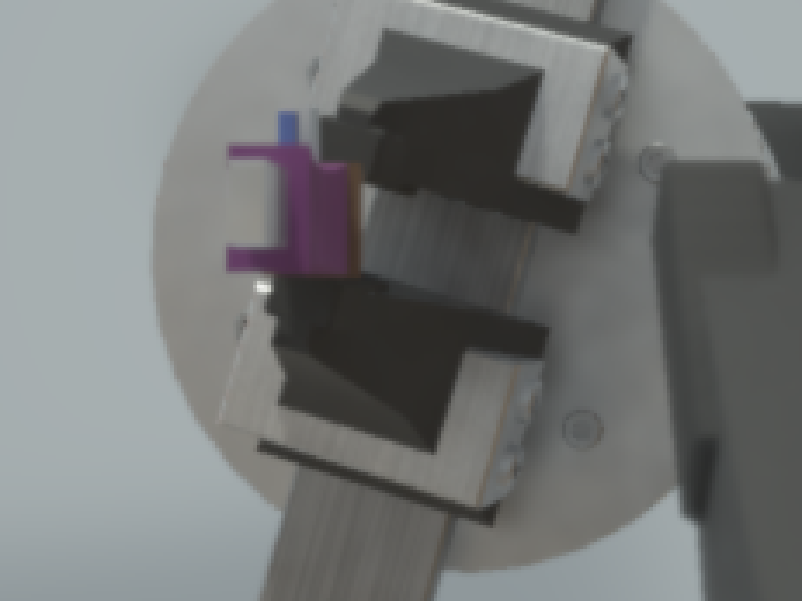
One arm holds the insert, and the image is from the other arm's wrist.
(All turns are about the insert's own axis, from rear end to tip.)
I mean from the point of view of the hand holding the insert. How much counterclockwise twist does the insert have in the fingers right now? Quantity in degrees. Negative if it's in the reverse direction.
-16

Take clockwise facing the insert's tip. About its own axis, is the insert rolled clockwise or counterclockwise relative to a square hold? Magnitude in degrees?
16 deg counterclockwise
